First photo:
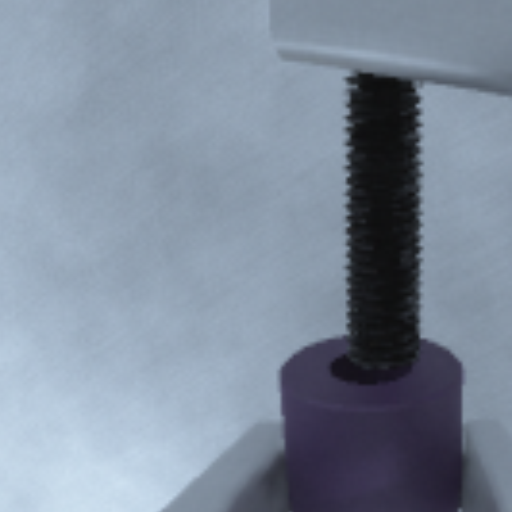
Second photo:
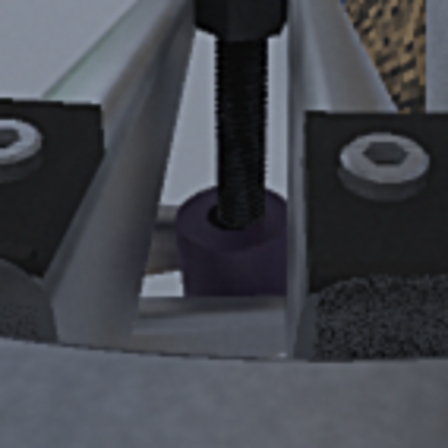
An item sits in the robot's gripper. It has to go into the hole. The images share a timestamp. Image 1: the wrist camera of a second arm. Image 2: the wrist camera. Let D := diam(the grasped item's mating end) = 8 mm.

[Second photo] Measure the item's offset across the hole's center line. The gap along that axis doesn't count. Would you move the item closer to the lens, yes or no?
No
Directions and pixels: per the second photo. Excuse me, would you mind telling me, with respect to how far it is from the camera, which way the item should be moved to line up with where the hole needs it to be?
Farther from the camera
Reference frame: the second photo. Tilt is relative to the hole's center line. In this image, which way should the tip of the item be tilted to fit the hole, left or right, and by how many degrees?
Right, 3 degrees
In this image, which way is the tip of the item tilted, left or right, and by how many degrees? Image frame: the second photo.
Left, 3 degrees
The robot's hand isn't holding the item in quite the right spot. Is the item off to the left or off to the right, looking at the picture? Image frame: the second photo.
It's off to the right.
